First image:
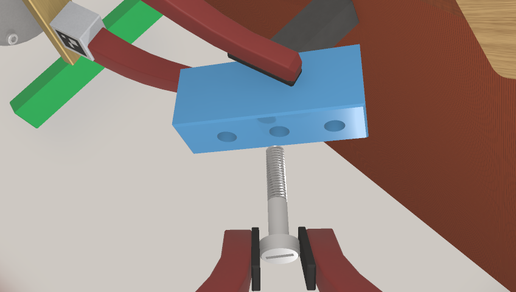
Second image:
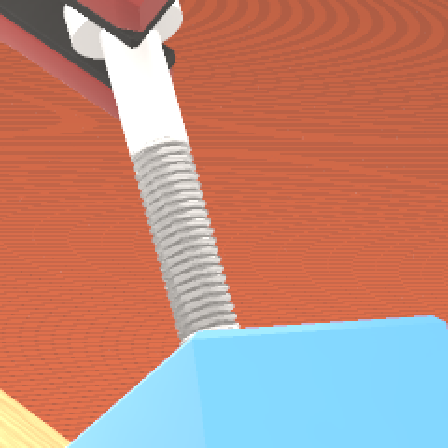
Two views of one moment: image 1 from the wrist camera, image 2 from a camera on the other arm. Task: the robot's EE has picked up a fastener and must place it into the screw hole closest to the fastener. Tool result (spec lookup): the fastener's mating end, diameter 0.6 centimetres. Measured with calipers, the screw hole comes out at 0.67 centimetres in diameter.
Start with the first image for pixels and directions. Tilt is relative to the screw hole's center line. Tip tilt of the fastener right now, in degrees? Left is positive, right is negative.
+3.2°
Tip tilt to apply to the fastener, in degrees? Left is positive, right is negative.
-3.2°
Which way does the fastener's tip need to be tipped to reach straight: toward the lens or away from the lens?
Toward the lens, by 7.2°.
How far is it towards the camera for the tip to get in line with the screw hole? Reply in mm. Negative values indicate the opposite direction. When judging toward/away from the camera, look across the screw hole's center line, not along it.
2
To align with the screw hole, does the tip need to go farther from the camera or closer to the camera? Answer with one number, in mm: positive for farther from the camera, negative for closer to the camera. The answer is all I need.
-2
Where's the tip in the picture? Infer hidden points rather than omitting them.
(274, 150)
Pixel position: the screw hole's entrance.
(279, 131)
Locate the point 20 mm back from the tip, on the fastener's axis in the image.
(277, 203)
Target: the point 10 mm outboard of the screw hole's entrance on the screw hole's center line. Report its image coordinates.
(278, 158)
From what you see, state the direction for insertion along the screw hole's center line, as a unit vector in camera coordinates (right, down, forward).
[0.04, -0.86, 0.51]
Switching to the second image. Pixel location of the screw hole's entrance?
(197, 407)
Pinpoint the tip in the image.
(211, 339)
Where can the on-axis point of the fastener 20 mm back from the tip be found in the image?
(158, 146)
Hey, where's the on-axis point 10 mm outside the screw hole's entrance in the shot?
(184, 303)
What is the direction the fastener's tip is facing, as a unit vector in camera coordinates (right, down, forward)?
[0.24, 0.93, -0.28]
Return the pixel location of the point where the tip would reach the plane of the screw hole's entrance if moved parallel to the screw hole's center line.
(219, 402)
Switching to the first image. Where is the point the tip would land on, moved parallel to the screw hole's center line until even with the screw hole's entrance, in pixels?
(275, 134)
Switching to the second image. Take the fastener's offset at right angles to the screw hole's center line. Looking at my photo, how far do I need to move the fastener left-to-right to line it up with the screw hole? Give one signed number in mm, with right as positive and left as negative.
-2 mm
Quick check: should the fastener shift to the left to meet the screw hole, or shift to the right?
It should shift to the left.
